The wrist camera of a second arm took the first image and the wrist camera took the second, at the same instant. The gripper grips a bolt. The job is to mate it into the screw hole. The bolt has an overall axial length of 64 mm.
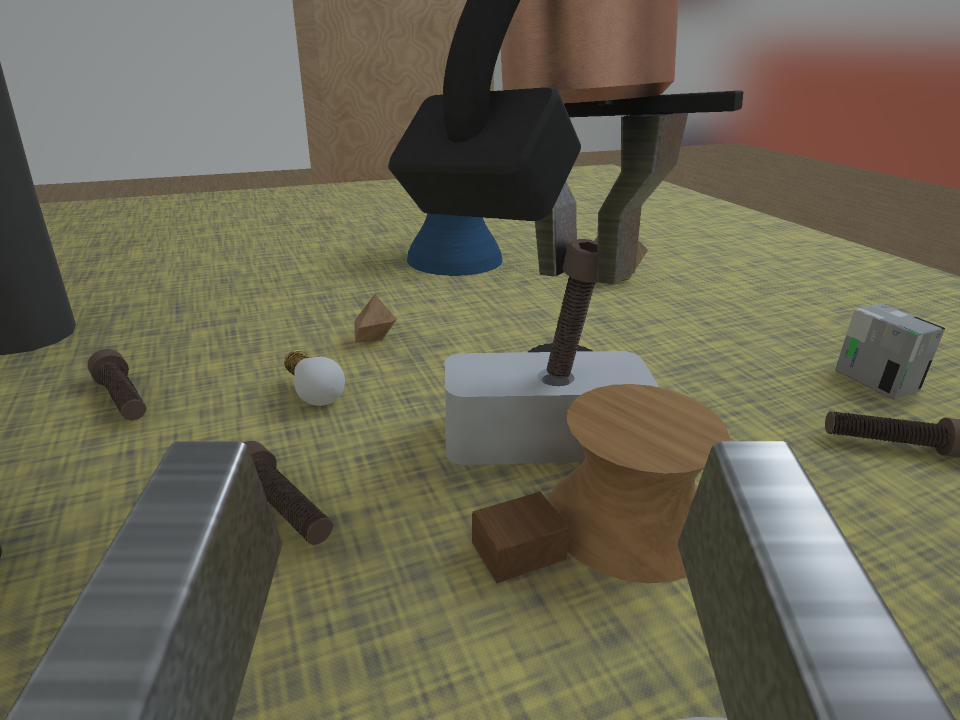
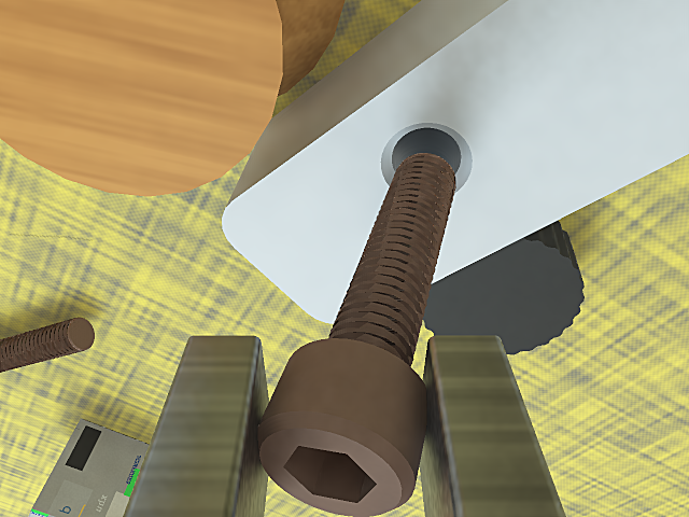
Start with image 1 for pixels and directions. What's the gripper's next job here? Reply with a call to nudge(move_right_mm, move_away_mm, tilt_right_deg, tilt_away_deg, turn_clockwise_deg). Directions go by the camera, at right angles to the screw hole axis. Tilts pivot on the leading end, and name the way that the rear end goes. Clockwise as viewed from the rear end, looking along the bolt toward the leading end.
nudge(-0.9, -1.9, -8, 5, 0)
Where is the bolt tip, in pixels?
(558, 371)
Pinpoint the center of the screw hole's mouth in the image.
(555, 377)
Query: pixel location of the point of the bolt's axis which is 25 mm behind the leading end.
(569, 326)
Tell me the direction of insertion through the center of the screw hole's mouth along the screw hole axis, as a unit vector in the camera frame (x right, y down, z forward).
[-0.01, 0.88, 0.47]
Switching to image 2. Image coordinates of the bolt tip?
(425, 179)
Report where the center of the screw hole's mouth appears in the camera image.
(426, 164)
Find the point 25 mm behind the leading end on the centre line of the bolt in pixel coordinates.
(399, 258)
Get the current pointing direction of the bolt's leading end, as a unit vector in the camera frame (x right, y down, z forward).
[0.27, -0.61, 0.75]
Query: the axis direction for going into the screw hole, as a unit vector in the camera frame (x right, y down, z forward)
[0.11, -0.63, 0.77]
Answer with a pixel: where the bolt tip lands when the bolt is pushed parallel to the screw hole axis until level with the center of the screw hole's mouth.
(425, 174)
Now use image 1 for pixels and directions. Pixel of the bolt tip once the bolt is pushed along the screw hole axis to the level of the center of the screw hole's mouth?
(557, 375)
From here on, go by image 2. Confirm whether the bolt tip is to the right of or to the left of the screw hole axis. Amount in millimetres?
0 mm
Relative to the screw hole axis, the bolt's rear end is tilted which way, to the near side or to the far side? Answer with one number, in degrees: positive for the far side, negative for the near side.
-1
